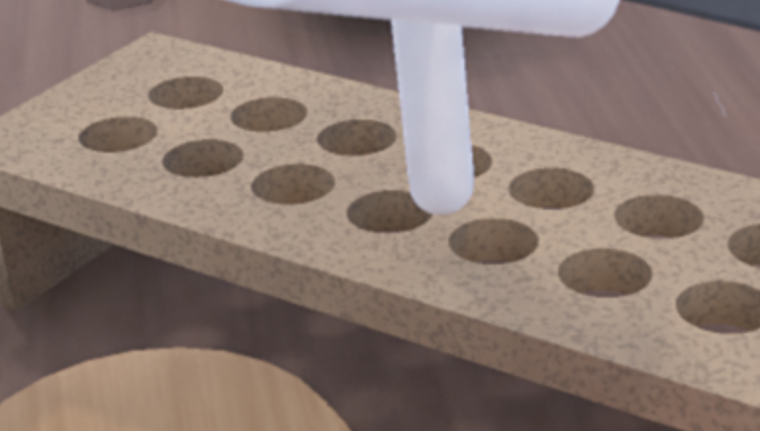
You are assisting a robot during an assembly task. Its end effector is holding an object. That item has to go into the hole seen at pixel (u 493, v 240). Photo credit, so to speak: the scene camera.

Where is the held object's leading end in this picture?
(444, 212)
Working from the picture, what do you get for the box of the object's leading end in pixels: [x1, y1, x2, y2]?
[429, 207, 458, 217]
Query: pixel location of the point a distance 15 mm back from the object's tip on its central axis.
(433, 102)
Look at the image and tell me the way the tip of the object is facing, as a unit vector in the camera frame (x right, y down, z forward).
[0.10, 0.86, 0.49]
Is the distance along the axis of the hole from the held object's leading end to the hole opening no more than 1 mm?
no
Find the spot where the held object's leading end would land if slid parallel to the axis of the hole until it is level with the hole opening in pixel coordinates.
(445, 250)
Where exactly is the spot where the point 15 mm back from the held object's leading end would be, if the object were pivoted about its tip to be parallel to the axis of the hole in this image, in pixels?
(442, 108)
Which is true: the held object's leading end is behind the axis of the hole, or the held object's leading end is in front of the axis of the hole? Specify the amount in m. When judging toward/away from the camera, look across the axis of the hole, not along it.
in front, 0.0023 m
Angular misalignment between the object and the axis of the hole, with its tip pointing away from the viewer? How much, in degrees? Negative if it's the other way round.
-9
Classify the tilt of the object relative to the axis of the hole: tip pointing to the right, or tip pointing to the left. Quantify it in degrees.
right, 4 degrees
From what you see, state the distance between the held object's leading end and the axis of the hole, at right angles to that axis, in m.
0.0070 m
